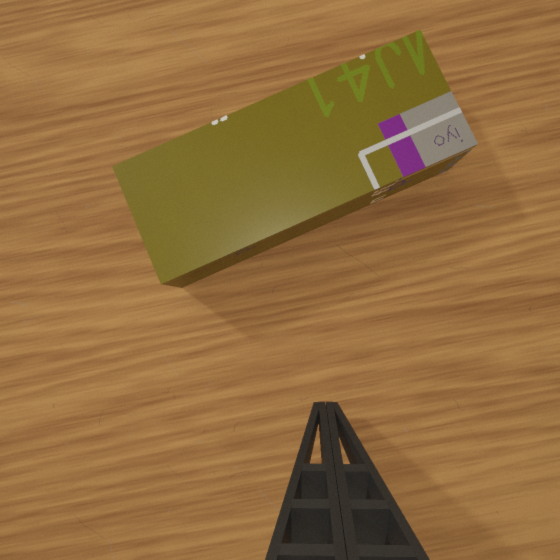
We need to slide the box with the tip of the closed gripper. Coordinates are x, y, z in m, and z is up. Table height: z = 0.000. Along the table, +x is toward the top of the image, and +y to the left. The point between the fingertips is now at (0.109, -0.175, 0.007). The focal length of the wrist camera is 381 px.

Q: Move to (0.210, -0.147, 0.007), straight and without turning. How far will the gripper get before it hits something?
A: About 0.054 m
